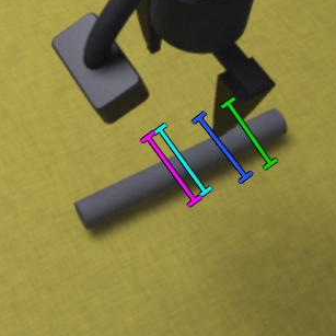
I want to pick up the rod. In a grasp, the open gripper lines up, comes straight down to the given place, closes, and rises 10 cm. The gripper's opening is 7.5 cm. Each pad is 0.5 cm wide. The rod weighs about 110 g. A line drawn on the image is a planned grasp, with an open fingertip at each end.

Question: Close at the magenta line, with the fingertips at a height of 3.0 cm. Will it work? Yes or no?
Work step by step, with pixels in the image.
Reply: Open fingertips: [147, 137] and [194, 201]
Way in: clear.
Between the pads: nothing. They close 0.2 cm short of it.
Answer: No
